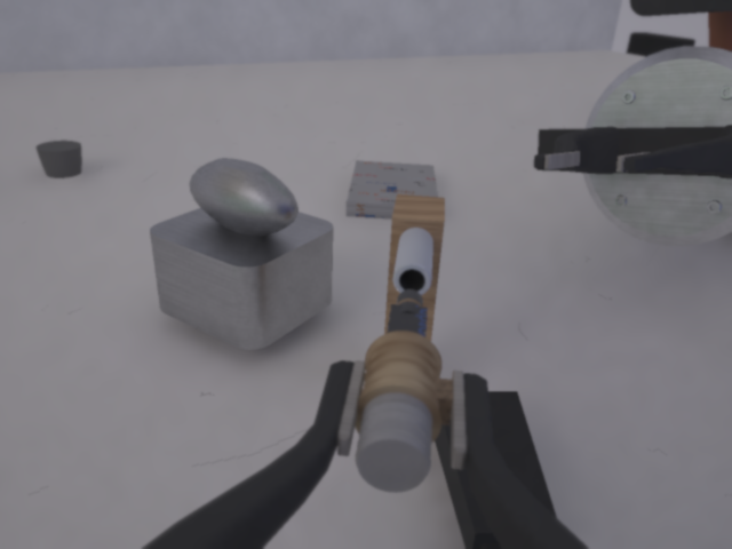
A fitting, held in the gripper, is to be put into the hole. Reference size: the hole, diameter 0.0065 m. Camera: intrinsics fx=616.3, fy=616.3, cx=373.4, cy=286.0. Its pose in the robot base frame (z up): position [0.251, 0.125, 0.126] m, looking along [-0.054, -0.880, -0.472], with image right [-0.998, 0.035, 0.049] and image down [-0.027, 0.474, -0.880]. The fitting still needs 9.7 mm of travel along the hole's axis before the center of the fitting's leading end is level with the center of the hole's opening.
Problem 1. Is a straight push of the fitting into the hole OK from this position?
Yes. It's lined up and straight, so slide it straight in.

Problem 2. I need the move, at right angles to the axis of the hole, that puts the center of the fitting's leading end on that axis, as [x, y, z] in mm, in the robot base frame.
[0.0, 0.0, 0.0]

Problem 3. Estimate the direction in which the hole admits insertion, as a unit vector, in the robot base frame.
[-0.14, -0.99, 0.00]
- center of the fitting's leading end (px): (410, 300)
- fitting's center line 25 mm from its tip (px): (403, 363)
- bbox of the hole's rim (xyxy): [398, 268, 425, 292]
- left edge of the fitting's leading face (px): (397, 298)
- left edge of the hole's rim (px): (398, 279)
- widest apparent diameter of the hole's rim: 27 px
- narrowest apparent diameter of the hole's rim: 23 px
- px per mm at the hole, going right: 4.1
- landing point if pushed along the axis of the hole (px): (412, 280)
